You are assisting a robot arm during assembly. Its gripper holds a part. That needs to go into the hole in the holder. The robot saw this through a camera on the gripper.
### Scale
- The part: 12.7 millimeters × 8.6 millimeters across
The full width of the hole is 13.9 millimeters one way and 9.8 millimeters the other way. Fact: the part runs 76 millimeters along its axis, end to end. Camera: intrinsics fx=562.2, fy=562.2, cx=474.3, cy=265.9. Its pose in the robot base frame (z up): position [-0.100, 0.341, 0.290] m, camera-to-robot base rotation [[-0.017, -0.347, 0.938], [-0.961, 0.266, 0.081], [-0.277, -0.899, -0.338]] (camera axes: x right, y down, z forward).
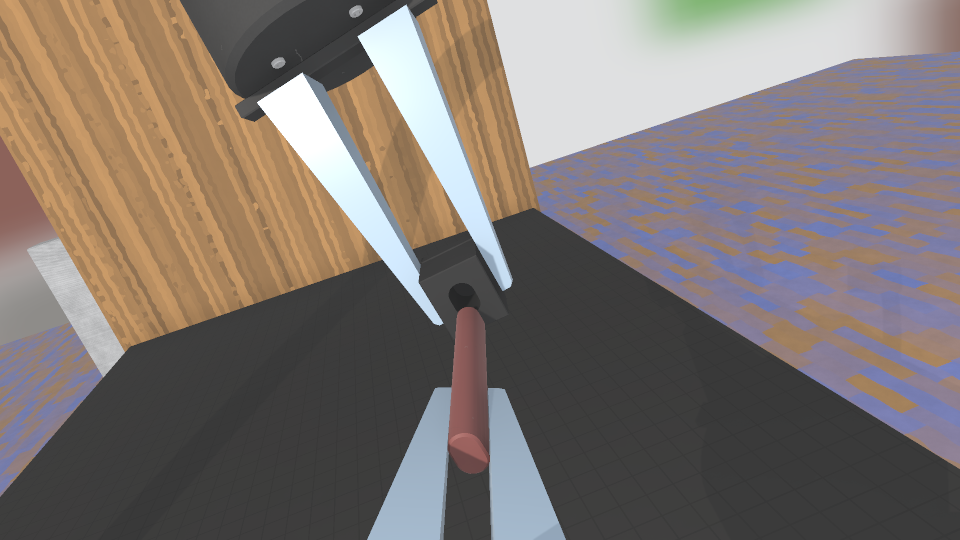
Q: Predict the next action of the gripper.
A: Swing the part's rear end 4 deg away from the camera, pivoting on its leading end. Shift the part 2.0 mm left and 9.0 mm towards the camera. Then slide it straight in.
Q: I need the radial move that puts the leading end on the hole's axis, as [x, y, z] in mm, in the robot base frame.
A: [-0.6, -0.2, 9.1]
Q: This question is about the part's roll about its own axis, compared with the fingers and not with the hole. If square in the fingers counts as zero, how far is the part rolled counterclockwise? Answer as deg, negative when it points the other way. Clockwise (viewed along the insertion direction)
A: 29
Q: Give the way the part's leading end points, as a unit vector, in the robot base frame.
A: [1.00, -0.02, -0.01]
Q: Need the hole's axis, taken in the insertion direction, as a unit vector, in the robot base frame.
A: [1.00, 0.00, 0.07]
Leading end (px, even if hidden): (471, 321)
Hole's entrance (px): (464, 299)
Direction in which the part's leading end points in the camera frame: [0.00, -0.34, 0.94]
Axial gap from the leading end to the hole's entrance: 0.6 mm
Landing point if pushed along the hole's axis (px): (471, 320)
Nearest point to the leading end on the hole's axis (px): (464, 300)
